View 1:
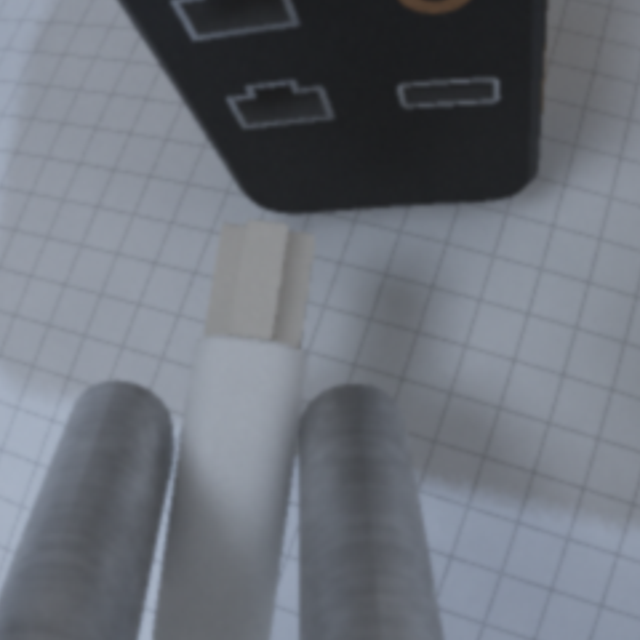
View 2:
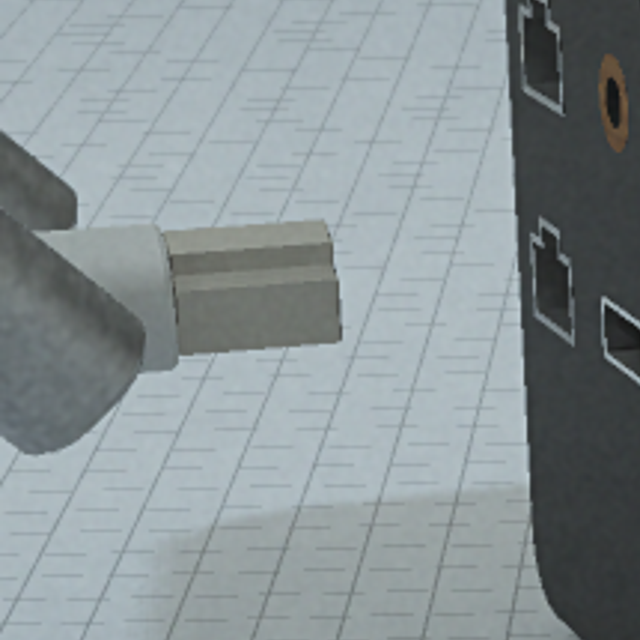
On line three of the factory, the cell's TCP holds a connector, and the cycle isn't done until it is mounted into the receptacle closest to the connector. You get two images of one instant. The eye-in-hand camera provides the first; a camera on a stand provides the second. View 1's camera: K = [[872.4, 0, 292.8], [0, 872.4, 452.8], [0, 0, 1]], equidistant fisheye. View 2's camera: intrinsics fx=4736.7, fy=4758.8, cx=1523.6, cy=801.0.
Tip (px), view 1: (269, 237)
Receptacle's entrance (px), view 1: (281, 107)
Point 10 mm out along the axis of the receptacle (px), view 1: (279, 169)
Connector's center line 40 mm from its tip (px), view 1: (223, 552)
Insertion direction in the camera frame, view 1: [0.01, -0.98, 0.18]
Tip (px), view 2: (332, 283)
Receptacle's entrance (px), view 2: (552, 288)
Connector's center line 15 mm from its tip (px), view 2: (168, 296)
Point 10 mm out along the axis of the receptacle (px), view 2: (450, 297)
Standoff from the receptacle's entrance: 21.0 mm
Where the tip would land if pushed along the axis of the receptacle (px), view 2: (550, 264)
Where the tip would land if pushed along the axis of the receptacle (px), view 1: (273, 99)
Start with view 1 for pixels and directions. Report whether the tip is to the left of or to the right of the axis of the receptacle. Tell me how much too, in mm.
Left, 1.1 mm
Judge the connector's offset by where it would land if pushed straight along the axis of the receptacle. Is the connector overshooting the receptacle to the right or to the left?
left
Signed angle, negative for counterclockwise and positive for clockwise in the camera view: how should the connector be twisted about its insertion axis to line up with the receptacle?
-13°
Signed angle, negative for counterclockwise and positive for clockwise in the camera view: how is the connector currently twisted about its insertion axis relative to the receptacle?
13°
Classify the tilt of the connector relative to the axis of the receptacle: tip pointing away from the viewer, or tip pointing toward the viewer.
Toward
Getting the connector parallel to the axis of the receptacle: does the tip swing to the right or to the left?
Left
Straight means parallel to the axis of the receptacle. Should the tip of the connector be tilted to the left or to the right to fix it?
The tip should be tilted to the left.
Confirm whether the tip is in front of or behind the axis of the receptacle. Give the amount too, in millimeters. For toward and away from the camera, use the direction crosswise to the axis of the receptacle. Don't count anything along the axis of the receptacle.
In front, 2.0 mm
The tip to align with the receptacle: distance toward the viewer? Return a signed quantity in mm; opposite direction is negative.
-2.0
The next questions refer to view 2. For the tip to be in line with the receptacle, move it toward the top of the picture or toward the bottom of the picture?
Down
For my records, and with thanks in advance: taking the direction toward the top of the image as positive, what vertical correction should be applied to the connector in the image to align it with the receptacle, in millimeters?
-2.3 mm
